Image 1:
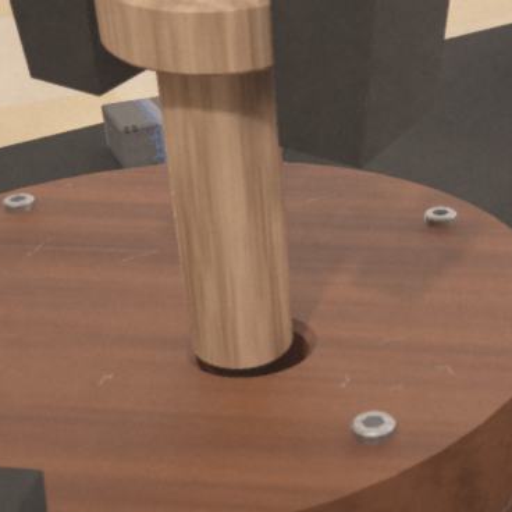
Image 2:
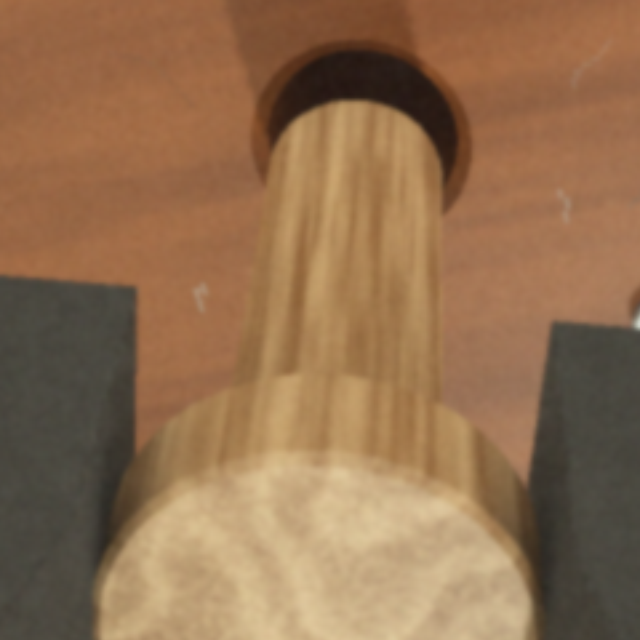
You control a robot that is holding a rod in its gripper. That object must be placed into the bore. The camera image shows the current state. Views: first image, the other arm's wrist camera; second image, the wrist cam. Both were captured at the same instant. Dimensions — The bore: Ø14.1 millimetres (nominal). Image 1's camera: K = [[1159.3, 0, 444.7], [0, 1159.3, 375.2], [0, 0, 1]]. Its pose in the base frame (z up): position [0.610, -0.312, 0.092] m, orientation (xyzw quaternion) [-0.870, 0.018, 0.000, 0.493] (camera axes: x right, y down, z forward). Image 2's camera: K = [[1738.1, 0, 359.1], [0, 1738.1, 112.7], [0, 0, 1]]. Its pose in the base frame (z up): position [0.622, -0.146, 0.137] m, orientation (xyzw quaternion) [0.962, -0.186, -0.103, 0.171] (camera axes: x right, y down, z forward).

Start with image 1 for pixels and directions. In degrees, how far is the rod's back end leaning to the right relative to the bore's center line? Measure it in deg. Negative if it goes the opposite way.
1.4

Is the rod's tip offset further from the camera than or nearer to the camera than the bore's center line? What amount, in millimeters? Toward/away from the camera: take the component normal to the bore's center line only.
1 mm nearer

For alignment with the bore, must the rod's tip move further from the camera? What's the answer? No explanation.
yes

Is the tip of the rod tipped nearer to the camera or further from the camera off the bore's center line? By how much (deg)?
7.8° further

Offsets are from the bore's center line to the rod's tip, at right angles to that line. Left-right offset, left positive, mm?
1 mm

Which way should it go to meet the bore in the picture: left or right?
Right
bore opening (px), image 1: (251, 344)
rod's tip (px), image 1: (241, 337)
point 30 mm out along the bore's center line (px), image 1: (223, 110)
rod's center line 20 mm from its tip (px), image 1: (228, 194)
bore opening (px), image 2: (360, 145)
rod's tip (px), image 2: (355, 177)
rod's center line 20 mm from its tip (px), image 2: (341, 337)
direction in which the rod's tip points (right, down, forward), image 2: [0.04, -0.46, 0.89]
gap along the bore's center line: 2 mm
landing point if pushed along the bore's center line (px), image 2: (358, 167)
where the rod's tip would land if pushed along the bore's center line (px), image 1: (243, 350)
